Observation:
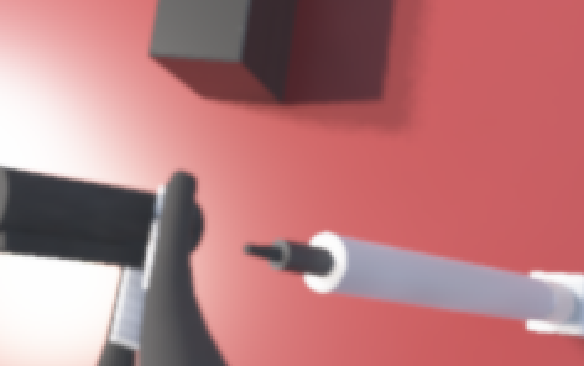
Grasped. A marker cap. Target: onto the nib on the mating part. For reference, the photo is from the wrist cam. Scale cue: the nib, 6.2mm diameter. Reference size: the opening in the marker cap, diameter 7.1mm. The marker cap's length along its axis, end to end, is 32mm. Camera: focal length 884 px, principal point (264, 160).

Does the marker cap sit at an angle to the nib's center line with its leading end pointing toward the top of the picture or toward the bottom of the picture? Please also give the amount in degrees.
Up, 1 deg
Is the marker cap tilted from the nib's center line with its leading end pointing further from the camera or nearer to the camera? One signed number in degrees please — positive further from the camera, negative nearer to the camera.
1
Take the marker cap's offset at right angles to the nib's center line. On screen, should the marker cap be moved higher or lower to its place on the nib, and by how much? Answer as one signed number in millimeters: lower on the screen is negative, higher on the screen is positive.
-2 mm
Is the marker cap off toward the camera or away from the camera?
toward the camera
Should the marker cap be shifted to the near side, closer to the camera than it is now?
No
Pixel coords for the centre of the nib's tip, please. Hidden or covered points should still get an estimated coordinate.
(245, 248)
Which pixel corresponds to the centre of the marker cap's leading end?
(187, 228)
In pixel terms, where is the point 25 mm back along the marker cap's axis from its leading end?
(38, 205)
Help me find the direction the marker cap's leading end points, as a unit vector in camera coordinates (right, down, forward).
[0.72, 0.17, 0.67]
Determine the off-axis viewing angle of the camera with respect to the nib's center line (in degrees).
48 deg
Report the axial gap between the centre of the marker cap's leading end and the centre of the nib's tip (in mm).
21 mm
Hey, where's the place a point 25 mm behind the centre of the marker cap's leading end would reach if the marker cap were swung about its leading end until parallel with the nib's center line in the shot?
(38, 200)
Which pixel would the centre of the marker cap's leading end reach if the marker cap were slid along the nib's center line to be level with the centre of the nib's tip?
(286, 246)
